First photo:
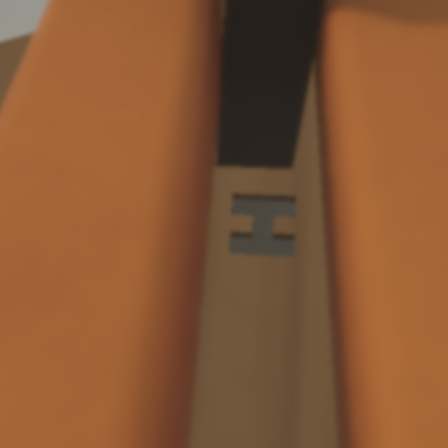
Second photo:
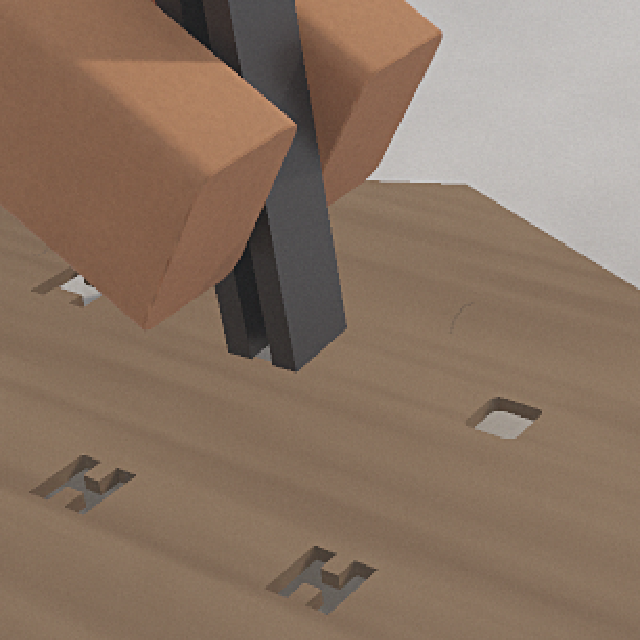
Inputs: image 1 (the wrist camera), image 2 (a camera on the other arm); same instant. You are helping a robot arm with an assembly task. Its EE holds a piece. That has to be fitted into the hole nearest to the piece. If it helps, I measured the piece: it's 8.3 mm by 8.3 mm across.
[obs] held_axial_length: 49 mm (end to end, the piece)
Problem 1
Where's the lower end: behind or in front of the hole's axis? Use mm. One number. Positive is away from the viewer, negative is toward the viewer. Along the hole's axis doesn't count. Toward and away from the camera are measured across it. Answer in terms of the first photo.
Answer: -1.0

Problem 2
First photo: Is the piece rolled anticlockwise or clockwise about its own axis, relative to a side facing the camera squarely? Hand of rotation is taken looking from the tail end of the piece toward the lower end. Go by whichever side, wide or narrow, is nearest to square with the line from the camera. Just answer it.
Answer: Anticlockwise

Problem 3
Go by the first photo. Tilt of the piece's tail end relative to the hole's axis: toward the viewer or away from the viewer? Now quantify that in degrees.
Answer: 0°

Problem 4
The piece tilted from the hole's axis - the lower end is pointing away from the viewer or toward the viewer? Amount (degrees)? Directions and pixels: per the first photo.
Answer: 0°

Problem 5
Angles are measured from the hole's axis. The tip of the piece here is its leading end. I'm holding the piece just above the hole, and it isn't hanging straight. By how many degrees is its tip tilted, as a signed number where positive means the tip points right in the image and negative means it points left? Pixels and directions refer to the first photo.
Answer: -3°

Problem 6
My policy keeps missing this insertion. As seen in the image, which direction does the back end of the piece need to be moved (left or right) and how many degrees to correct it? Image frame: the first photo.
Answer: Left, 3 degrees

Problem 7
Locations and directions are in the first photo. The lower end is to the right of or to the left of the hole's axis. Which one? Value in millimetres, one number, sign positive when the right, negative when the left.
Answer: -1.0
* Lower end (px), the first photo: [254, 133]
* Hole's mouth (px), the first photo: [263, 224]
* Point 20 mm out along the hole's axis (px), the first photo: [263, 158]
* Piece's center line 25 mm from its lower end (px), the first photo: [269, 11]
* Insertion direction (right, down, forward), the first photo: [0.01, 0.56, 0.83]
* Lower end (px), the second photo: [287, 340]
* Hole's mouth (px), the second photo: [321, 578]
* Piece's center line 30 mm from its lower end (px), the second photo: [235, 55]
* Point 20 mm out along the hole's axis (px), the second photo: [299, 419]
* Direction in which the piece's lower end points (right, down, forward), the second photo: [0.10, 0.82, 0.57]
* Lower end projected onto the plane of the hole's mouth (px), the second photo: [318, 571]
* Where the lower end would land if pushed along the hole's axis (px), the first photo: [255, 231]
